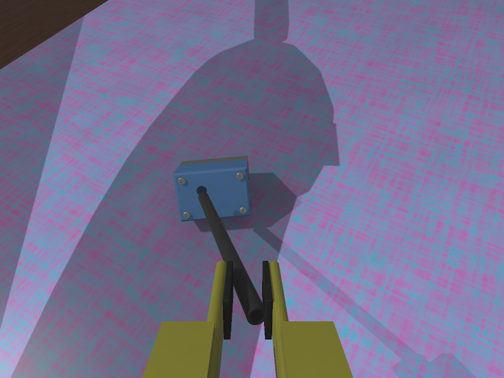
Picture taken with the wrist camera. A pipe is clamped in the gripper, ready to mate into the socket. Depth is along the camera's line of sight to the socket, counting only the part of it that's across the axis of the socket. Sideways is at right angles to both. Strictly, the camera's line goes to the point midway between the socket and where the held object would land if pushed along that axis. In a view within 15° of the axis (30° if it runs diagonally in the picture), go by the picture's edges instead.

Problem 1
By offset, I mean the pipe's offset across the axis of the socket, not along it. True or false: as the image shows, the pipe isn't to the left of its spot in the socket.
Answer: True

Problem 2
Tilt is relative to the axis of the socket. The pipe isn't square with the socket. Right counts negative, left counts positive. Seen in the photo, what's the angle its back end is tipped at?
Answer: -13.5°

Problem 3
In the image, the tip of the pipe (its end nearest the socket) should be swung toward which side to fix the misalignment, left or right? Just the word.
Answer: right

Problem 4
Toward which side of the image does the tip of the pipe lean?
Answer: Left
